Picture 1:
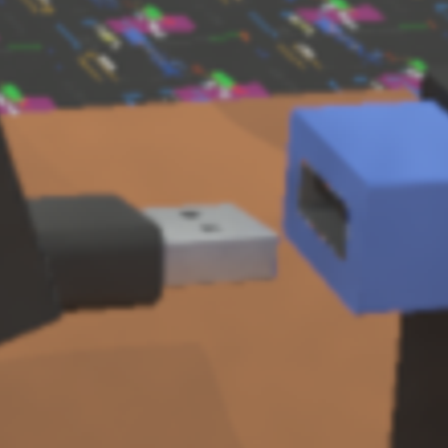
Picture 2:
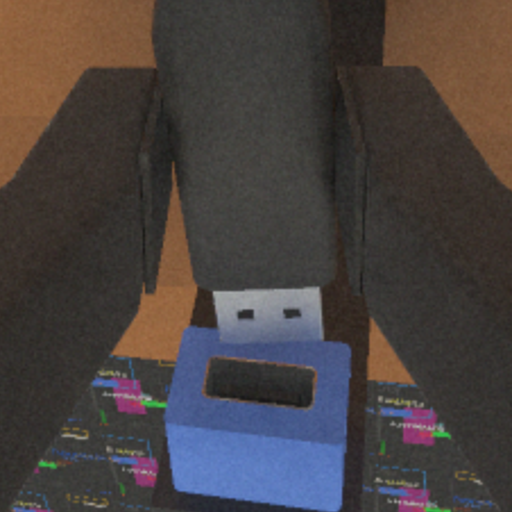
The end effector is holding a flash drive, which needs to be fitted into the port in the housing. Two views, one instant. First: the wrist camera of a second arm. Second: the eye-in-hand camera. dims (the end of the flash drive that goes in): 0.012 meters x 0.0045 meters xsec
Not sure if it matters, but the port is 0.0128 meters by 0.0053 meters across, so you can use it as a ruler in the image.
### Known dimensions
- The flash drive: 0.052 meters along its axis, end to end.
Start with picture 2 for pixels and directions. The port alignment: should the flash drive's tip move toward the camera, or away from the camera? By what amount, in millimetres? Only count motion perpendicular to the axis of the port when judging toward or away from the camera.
Toward, 3.1 mm
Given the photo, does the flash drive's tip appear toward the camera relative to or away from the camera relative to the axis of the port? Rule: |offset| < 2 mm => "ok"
Away
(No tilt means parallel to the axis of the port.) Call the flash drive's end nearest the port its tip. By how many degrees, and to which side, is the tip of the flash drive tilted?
2.6° to the right
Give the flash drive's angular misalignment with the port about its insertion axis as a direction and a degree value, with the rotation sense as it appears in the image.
anticlockwise 7.9 deg
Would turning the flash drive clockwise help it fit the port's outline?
Yes.
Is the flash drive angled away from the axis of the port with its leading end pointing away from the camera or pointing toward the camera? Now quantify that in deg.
Away, 1.2°
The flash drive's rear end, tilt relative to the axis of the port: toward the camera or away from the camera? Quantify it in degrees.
Toward, 1.2°
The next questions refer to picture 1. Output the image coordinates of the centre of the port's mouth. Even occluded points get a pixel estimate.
[322, 208]
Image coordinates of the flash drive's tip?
[254, 241]
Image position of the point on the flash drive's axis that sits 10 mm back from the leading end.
[157, 247]
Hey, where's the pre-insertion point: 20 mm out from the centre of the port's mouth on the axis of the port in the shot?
[125, 222]
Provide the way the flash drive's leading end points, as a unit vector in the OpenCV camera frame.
[0.92, 0.02, 0.38]
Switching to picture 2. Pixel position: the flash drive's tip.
[271, 326]
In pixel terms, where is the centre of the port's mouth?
[259, 382]
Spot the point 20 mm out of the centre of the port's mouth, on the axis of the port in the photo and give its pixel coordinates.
[255, 273]
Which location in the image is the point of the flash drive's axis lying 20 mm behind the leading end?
[260, 213]
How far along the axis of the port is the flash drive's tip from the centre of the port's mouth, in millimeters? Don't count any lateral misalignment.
6.4 mm
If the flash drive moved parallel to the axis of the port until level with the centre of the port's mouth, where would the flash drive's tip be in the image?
[272, 359]
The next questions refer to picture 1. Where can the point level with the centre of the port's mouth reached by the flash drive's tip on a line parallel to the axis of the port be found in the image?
[316, 236]
